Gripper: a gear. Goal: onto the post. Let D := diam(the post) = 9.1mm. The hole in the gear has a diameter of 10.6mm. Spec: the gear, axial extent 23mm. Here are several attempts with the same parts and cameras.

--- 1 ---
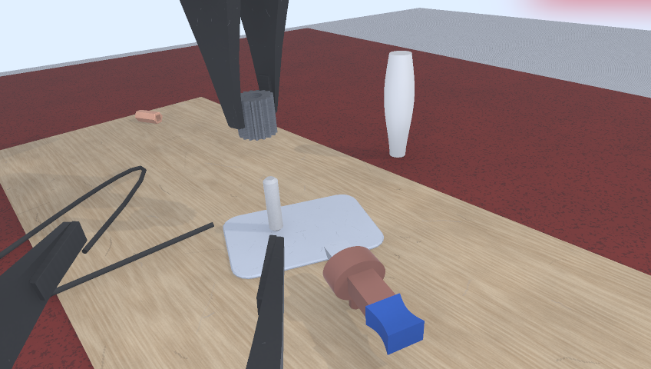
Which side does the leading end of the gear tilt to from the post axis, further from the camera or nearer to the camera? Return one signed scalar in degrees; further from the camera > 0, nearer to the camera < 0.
0

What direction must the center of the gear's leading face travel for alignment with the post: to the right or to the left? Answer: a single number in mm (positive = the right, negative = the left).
3.4
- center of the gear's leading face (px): (258, 133)
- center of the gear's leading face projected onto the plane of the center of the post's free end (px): (263, 169)

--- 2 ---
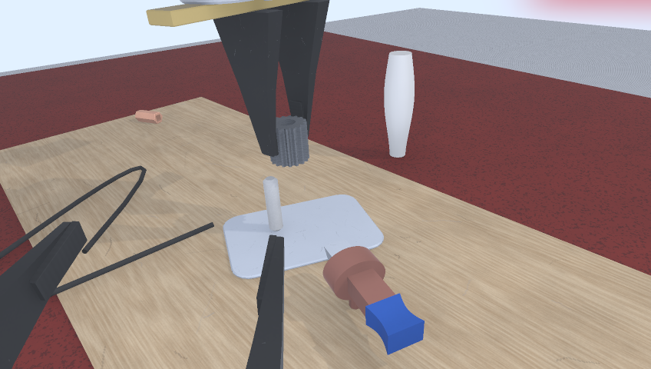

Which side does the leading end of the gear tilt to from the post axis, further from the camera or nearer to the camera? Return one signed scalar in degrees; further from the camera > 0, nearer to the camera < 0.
0

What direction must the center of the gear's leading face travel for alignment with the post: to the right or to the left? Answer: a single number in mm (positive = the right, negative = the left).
-13.6
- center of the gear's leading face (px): (290, 158)
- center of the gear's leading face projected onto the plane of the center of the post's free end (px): (291, 173)

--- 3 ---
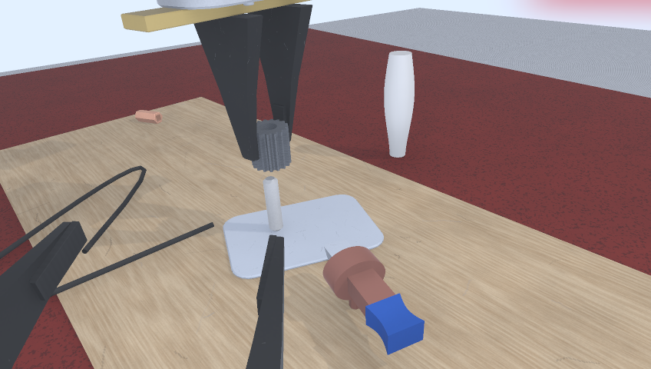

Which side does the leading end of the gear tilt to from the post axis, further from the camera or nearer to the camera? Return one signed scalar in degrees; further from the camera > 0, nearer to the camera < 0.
2

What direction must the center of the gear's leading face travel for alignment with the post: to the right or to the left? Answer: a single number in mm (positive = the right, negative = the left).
-2.4
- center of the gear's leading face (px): (271, 162)
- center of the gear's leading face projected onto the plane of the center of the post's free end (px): (273, 176)

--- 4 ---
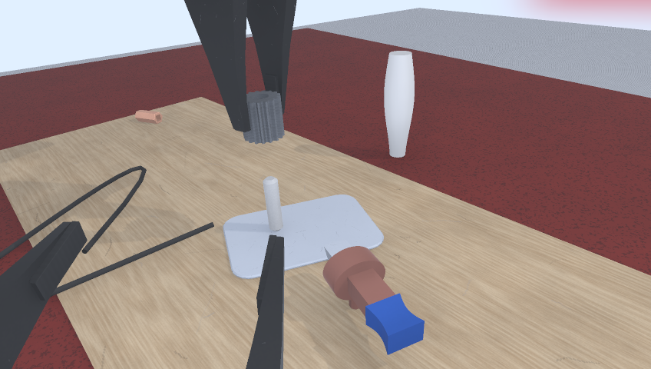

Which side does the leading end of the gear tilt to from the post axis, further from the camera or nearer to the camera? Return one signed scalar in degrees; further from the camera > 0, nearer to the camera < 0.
0

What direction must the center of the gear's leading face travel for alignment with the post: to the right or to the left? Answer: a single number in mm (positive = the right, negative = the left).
0.0
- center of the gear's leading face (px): (264, 135)
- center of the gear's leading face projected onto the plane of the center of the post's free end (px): (269, 178)

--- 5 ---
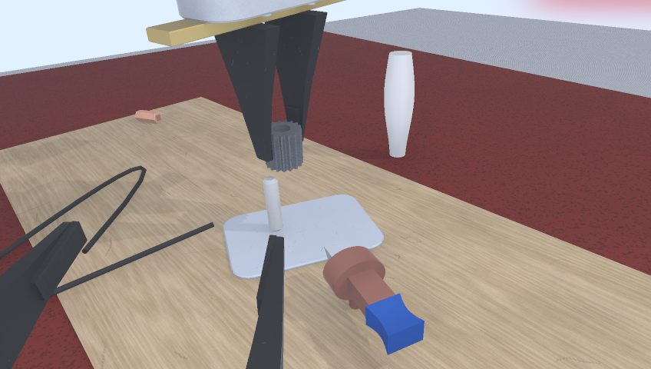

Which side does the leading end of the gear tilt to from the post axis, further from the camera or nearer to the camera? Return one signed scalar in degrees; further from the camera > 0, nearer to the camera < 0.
4

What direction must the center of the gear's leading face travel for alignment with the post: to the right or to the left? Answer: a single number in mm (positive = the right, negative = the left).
-10.2
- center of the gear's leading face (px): (284, 162)
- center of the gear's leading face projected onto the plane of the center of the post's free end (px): (285, 169)

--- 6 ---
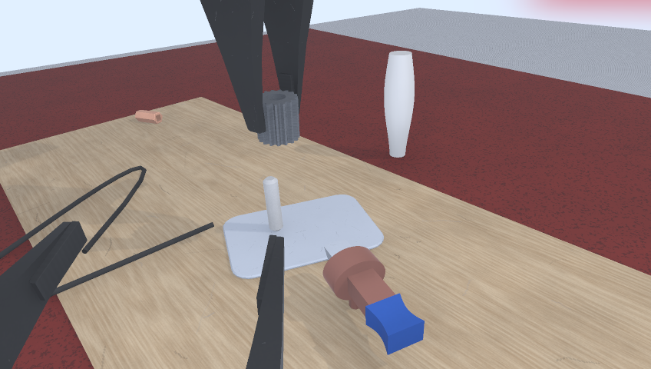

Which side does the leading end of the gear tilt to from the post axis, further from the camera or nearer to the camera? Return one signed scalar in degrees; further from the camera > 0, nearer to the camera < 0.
3

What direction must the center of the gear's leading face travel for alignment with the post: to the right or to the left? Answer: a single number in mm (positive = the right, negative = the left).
-8.1
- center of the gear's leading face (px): (278, 137)
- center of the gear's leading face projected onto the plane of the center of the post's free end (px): (284, 183)
